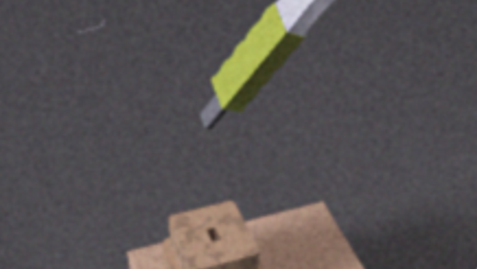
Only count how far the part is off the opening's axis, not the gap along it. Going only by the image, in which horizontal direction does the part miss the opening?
Leftward
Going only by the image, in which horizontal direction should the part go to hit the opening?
Rightward
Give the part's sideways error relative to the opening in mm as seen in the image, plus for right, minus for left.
-0.9 mm
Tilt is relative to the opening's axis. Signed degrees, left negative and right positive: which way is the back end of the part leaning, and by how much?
+33°
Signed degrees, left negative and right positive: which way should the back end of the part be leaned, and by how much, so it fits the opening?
-33°
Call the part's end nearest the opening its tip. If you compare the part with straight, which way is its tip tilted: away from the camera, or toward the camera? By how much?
Away from the camera, 5 degrees
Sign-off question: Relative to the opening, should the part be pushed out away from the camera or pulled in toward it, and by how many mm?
In toward the camera, 1.5 mm
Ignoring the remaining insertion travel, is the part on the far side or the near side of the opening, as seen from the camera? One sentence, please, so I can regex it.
It is on the far side.
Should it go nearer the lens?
Yes
